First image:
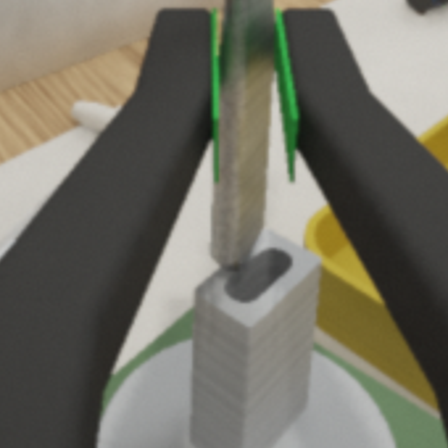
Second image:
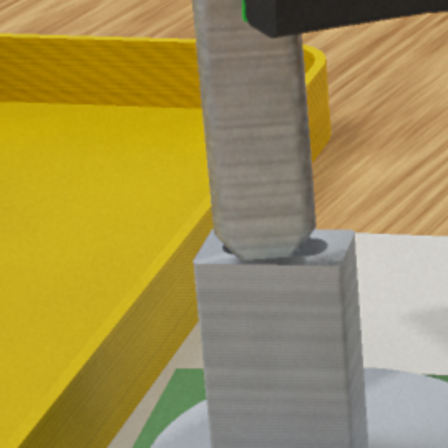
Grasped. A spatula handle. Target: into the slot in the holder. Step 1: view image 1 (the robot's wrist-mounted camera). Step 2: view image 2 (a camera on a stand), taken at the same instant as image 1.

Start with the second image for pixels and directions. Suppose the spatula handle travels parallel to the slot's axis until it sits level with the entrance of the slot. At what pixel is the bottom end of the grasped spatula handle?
(267, 261)
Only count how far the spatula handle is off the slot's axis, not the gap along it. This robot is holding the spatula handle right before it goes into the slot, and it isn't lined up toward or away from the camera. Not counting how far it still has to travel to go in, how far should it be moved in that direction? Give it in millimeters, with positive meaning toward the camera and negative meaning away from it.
-5.1 mm
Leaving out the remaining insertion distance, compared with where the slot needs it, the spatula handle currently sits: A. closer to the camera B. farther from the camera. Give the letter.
A
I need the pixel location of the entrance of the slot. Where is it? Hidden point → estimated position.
(275, 246)
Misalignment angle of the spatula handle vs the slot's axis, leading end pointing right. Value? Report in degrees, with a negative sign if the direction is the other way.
0
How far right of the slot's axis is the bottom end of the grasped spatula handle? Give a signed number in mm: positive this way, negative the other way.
-1.3
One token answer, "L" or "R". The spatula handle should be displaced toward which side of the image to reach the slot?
R
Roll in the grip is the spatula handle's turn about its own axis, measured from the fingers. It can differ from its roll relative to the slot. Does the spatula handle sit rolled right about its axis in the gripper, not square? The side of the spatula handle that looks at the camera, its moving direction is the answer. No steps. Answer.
No
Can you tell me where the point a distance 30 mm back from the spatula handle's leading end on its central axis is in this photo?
(251, 67)
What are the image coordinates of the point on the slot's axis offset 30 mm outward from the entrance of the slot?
(260, 62)
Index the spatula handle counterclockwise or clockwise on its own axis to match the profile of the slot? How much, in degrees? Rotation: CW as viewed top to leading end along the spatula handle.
Clockwise, 11 deg
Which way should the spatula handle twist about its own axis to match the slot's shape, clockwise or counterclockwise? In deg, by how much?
Clockwise, 11 deg
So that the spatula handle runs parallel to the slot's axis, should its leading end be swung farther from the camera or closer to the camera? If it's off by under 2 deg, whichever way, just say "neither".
neither
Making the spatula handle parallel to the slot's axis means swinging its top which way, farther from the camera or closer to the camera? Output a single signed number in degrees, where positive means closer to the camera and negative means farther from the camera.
0
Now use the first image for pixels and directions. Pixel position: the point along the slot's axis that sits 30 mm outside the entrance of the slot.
(268, 135)
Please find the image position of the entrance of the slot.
(259, 274)
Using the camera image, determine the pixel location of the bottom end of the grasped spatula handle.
(236, 255)
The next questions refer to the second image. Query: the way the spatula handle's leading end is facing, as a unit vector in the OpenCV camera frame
[0.04, 0.94, 0.35]
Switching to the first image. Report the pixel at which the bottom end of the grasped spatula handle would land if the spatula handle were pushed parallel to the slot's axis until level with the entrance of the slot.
(236, 261)
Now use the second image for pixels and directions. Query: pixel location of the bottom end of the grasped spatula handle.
(267, 253)
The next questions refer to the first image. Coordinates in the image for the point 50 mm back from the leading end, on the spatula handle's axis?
(248, 14)
